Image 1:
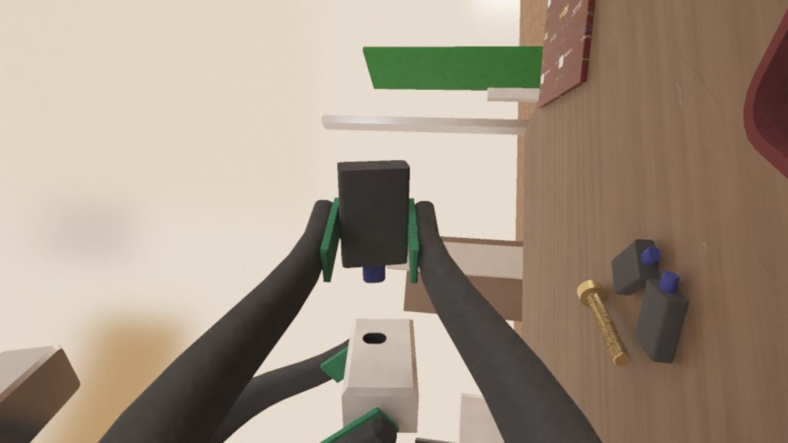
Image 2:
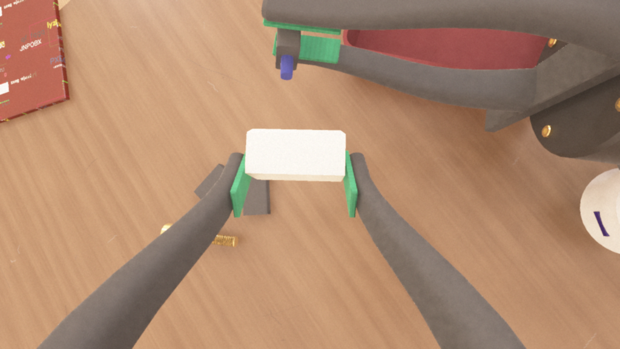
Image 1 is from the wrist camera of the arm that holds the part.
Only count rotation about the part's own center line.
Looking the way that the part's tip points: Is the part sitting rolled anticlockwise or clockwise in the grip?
Anticlockwise
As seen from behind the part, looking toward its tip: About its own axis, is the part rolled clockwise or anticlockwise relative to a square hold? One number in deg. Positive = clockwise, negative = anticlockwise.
-10
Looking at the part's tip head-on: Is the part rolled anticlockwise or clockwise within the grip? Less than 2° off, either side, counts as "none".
Clockwise
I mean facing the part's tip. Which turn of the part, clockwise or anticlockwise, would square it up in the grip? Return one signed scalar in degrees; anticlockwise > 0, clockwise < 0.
10
